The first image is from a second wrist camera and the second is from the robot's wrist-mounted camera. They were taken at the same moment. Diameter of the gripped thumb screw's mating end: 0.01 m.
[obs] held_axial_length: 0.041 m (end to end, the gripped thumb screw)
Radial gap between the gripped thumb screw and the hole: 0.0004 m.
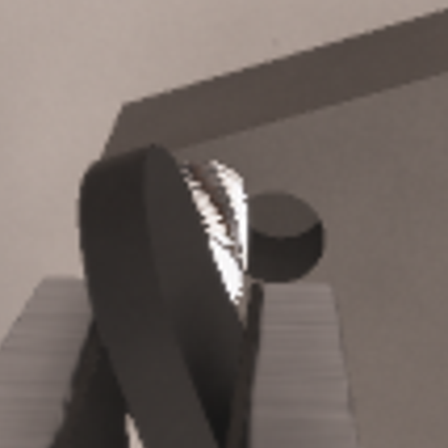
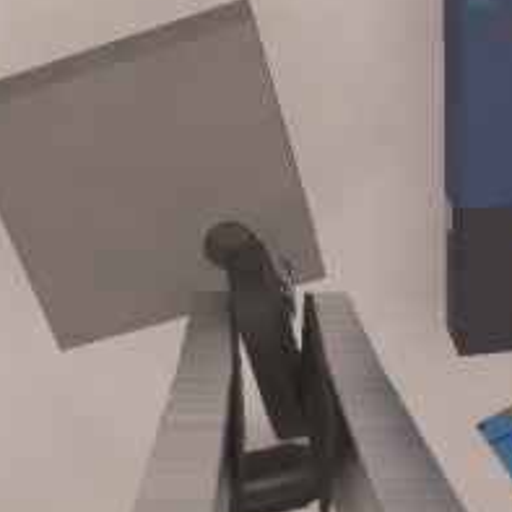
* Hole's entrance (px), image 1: [275, 238]
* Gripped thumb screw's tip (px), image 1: [202, 202]
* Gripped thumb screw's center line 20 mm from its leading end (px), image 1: [189, 296]
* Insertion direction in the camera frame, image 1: [0.11, -0.32, 0.94]
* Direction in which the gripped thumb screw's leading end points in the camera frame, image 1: [0.07, -0.35, 0.93]
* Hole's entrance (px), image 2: [230, 246]
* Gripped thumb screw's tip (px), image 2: [268, 274]
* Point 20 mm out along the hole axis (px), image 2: [233, 292]
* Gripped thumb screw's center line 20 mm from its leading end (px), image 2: [270, 319]
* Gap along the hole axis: 2.4 mm
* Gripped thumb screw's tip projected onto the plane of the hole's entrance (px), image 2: [267, 269]
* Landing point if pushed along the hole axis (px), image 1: [204, 192]

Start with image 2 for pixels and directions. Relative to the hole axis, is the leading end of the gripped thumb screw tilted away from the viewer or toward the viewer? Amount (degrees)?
2° away

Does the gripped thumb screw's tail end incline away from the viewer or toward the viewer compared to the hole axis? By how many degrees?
2° toward

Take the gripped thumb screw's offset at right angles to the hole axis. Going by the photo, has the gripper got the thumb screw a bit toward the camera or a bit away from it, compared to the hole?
A bit away from the camera, 5.9 mm.

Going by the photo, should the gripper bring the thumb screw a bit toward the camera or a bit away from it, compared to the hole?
A bit toward the camera, 5.9 mm.

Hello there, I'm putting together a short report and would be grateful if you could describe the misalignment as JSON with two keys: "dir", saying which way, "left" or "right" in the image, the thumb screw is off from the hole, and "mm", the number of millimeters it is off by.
{"dir": "right", "mm": 6.9}

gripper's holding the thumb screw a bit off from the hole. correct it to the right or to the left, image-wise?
to the left

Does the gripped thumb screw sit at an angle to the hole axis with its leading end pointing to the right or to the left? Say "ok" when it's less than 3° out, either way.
ok

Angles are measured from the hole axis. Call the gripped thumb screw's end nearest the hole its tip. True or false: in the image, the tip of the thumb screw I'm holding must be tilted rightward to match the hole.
False
